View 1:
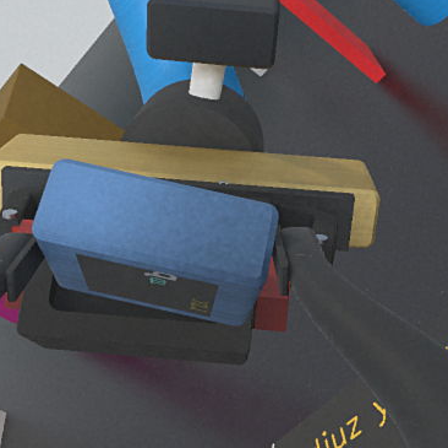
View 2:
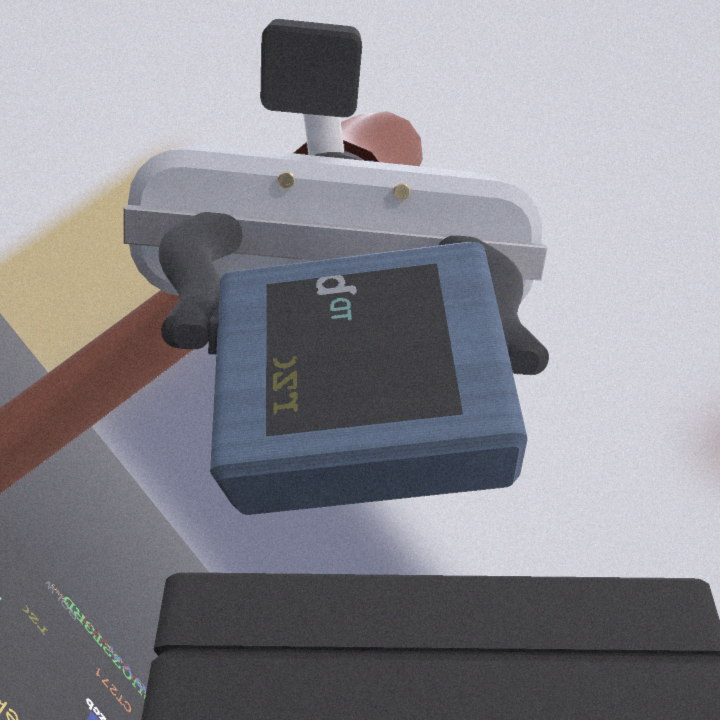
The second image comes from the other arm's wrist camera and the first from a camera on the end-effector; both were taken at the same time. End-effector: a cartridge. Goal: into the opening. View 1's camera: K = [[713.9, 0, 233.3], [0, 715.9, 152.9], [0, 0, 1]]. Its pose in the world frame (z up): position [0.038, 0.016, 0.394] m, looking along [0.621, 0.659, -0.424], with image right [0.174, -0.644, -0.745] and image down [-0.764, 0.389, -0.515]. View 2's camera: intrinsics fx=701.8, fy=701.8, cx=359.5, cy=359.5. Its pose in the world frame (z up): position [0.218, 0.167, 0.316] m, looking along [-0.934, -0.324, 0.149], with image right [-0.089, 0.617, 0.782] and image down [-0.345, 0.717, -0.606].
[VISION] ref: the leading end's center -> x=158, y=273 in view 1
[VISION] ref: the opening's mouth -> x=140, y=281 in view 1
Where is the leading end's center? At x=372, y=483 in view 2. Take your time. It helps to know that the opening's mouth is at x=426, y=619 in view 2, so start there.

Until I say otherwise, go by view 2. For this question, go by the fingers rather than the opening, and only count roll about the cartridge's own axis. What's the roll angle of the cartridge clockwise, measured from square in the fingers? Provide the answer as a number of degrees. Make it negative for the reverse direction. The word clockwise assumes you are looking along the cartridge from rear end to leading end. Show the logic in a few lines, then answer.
Across its leading end, its midline runs from x=231, y=498 to x=515, y=467
Square in the fingers, that would run from x=226, y=485 to x=509, y=481
So it's rolled about 13° clockwise
Final answer: 13
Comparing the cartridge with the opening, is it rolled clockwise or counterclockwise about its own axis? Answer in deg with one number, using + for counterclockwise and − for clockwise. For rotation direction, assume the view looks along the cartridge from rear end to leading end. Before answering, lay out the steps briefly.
Across its leading end, its midline runs from x=231, y=498 to x=515, y=467
Matched to the opening, that would run from x=227, y=491 to x=513, y=474
So it's rolled about 7° clockwise
Final answer: -7
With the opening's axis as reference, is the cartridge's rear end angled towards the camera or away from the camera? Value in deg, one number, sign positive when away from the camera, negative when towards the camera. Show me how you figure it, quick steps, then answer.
Leading end at x=372, y=483
30 mm back along its center line: x=358, y=318
If it were straight, that would be at x=371, y=323
The difference has a component of 6.7 px towards the camera
At about 3.81 px/mm, that's 6.7 / 3.81 = 1.8 mm
Its rear end leans asin(1.8 / 30) = 3° that way, so its leading end points away from the camera
Final answer: -3
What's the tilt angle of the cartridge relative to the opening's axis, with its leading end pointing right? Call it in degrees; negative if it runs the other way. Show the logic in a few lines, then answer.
Leading end at x=372, y=483
30 mm back along its center line: x=358, y=318
If it were straight, that would be at x=371, y=323
The difference has a component of 12.9 px left
At about 5.9 px/mm, that's 12.9 / 5.9 = 2.2 mm
Its rear end leans asin(2.2 / 30) = 4° that way, so its leading end points right
Final answer: 4
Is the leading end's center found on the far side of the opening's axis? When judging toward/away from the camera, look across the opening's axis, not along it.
yes
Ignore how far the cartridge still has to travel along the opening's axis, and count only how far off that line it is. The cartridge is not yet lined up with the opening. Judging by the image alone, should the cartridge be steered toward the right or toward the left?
Toward the right
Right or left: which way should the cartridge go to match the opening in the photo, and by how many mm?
Right, 6.8 mm
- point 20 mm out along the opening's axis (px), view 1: x=130, y=263
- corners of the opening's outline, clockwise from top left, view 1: x=58, y=240, x=230, y=254, x=224, y=324, x=46, y=309
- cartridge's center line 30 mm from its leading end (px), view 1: x=157, y=232
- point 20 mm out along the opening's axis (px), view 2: x=419, y=476
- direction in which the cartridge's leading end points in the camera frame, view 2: [0.07, 0.83, -0.55]
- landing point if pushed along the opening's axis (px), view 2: x=372, y=622
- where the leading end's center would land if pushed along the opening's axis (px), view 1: x=165, y=290
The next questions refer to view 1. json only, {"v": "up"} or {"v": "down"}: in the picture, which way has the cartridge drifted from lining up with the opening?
{"v": "down"}
